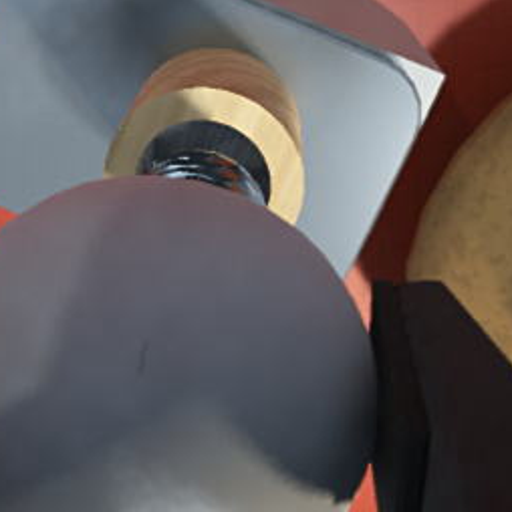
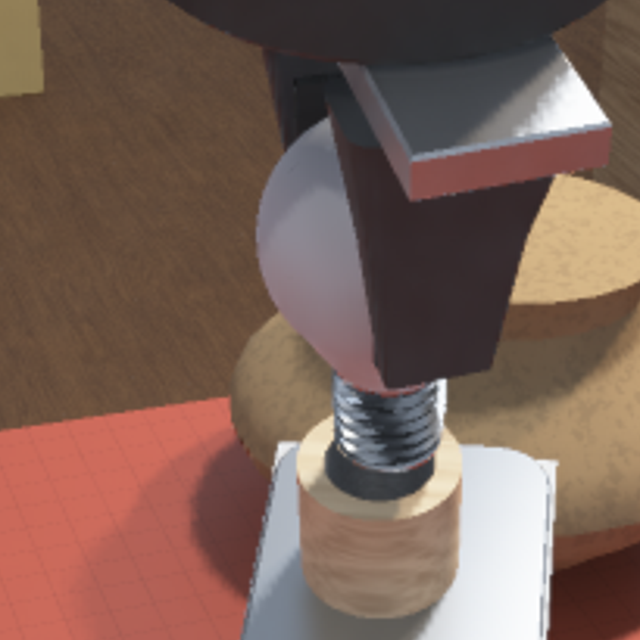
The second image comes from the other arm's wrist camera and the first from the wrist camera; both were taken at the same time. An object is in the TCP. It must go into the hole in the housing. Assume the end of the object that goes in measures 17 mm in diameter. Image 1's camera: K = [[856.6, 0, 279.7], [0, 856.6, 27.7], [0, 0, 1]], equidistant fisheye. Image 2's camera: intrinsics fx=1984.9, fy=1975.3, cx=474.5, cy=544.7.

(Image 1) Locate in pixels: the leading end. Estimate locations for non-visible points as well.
[197, 210]
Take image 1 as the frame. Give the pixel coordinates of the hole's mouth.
[202, 184]
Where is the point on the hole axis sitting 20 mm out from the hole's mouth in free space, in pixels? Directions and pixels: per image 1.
[186, 254]
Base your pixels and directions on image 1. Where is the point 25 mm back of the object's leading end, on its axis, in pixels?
[171, 314]
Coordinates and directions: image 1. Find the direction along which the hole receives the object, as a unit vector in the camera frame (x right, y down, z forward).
[0.00, -0.20, 0.98]
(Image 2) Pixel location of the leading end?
[388, 436]
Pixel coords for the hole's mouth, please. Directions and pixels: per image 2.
[379, 461]
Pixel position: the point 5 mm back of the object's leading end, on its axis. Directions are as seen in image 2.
[388, 412]
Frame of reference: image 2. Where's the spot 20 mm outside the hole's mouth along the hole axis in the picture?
[379, 364]
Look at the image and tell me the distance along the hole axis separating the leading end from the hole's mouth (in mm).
5.2
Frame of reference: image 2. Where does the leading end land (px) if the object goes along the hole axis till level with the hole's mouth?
[388, 460]
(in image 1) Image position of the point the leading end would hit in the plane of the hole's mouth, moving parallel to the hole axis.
[201, 194]
